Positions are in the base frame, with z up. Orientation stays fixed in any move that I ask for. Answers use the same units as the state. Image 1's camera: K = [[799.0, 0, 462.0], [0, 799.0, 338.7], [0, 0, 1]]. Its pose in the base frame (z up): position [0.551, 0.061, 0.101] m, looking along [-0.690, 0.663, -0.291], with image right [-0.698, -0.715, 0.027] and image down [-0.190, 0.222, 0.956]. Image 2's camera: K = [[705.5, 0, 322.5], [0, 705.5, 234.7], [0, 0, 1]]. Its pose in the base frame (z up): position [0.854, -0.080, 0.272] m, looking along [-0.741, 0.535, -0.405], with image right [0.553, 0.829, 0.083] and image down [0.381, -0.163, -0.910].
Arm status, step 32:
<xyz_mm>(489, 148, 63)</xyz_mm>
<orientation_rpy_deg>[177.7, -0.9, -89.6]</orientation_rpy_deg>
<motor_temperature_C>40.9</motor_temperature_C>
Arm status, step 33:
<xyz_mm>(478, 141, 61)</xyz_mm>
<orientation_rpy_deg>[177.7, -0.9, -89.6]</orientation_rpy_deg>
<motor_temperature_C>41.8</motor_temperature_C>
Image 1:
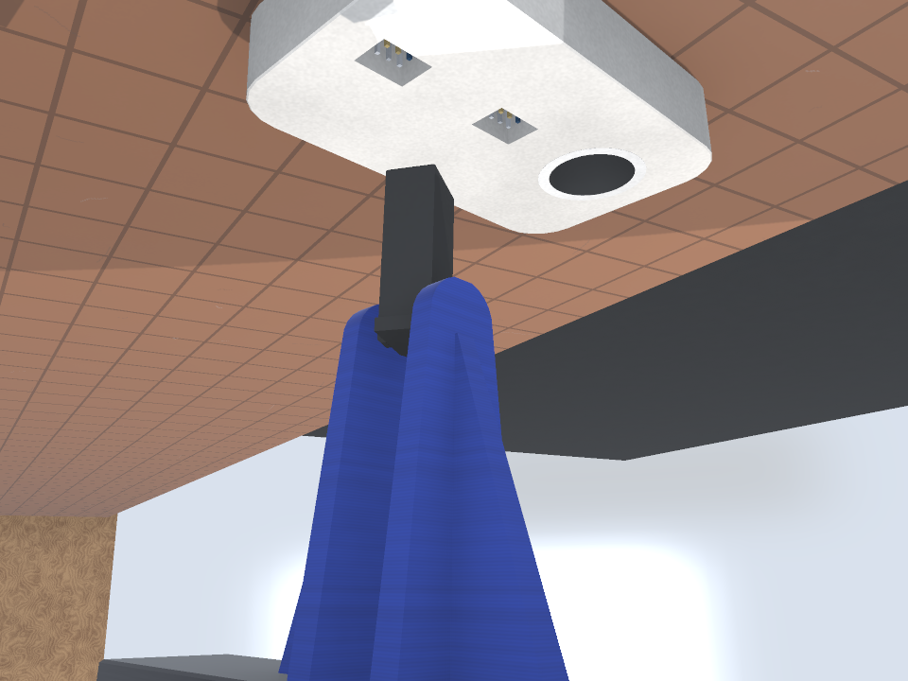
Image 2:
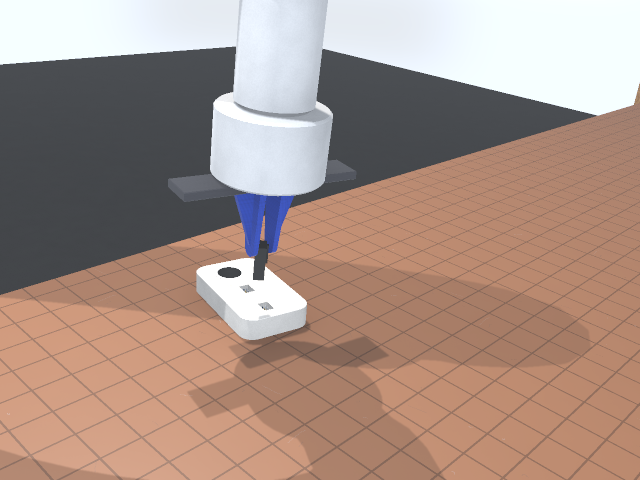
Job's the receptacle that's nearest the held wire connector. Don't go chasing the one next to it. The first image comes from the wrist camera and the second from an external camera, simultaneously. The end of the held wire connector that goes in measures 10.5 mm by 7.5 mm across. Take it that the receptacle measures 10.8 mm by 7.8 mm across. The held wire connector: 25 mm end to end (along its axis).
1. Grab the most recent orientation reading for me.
[177.7, -0.9, -89.6]
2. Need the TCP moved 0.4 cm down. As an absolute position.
(478, 141, 57)
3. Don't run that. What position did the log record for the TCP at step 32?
(489, 148, 63)
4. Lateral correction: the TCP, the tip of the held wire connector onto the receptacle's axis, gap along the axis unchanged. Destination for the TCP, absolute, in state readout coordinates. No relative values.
(476, 150, 61)
